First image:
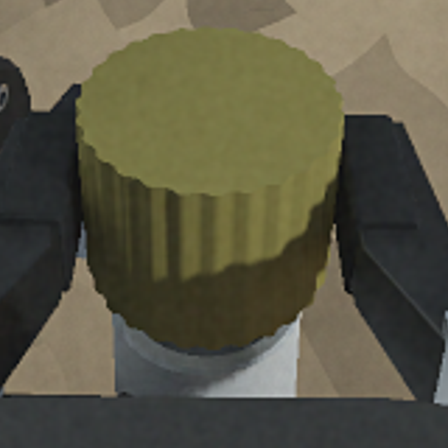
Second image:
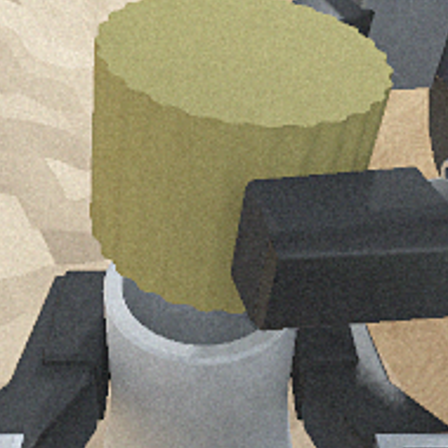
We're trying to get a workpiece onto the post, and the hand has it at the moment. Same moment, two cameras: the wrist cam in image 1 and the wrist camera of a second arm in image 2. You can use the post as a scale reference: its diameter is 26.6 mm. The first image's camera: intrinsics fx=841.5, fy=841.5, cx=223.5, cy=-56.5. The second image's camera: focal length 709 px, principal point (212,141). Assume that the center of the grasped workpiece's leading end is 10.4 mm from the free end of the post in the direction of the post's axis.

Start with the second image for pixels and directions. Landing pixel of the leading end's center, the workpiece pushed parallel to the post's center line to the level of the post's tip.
(216,276)

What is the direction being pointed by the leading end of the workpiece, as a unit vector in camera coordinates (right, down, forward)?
[-0.11, 0.83, 0.55]

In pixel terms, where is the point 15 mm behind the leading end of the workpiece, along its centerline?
(234,117)

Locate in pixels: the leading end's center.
(218,218)

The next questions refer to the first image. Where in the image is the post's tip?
(206,292)

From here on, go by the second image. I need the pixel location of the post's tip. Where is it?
(202,280)

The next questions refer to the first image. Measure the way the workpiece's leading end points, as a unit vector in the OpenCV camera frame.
[-0.02, 0.89, 0.46]

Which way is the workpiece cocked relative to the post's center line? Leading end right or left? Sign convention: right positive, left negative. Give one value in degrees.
0

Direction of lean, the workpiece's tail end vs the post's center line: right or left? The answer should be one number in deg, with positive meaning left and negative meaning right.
0

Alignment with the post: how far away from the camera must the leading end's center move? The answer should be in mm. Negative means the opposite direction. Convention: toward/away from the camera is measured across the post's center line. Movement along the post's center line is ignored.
2.0

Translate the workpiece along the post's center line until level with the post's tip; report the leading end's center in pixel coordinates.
(207,303)

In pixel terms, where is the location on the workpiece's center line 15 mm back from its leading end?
(209,157)

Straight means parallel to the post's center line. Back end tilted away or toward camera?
toward

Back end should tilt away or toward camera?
away

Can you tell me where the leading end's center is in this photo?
(208,243)

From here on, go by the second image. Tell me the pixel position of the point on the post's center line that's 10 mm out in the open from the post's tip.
(204,224)

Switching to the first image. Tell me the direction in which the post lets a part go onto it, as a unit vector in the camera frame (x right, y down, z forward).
[-0.02, 0.93, 0.38]
